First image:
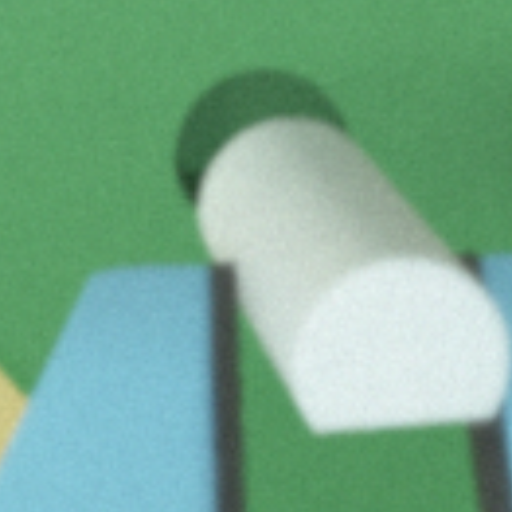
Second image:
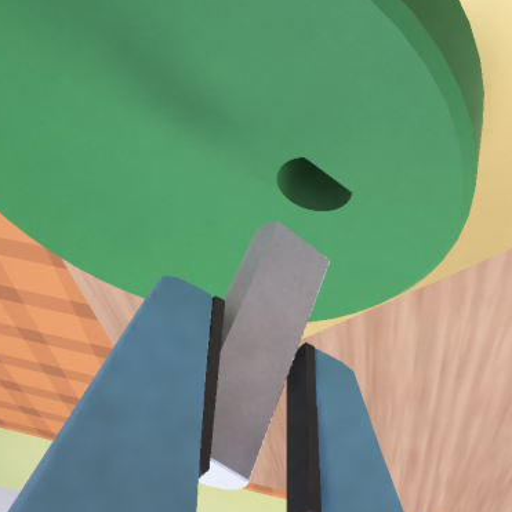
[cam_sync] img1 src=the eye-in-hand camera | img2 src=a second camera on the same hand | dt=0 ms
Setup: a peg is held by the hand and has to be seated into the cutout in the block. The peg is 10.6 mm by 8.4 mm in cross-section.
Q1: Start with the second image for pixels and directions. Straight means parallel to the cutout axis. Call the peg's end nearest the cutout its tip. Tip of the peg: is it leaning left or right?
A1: Right.
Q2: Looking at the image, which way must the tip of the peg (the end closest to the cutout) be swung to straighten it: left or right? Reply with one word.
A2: left
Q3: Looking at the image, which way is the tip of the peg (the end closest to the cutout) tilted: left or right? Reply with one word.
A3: right
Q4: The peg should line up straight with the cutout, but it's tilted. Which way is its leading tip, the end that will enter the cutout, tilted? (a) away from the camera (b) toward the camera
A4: a
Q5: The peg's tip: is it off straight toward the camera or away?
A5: Away, by 3°.
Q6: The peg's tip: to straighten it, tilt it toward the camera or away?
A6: Toward, by 3°.
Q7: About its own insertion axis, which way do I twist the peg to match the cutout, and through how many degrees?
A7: Clockwise, through 2 degrees.
